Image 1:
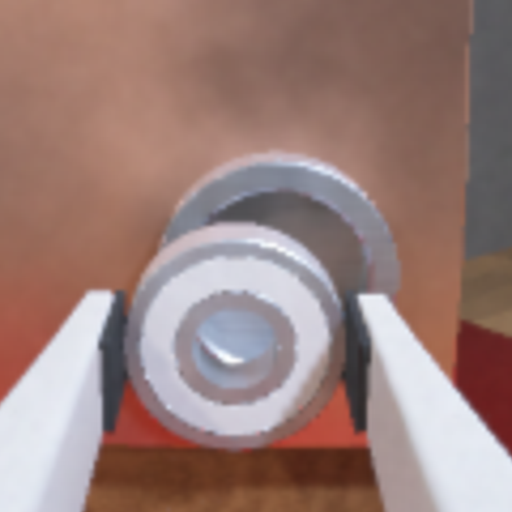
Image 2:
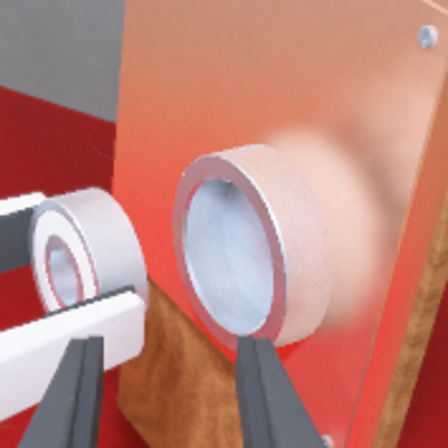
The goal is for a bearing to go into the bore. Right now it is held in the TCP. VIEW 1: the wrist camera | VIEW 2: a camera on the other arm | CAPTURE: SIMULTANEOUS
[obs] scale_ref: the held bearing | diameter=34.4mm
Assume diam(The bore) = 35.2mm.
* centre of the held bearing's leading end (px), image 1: [234, 326]
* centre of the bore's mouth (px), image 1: [277, 283]
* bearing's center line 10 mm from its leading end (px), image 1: [235, 346]
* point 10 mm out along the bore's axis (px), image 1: [279, 298]
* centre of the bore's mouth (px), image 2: [225, 256]
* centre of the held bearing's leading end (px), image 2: [108, 264]
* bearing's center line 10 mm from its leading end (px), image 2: [68, 275]
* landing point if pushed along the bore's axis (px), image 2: [206, 238]
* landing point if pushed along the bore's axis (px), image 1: [235, 282]
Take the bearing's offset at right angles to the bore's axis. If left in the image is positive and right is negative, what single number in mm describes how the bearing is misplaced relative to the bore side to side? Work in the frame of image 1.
+8 mm
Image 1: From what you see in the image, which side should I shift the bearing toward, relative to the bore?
The right
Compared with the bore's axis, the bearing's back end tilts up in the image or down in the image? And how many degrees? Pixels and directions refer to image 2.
0°
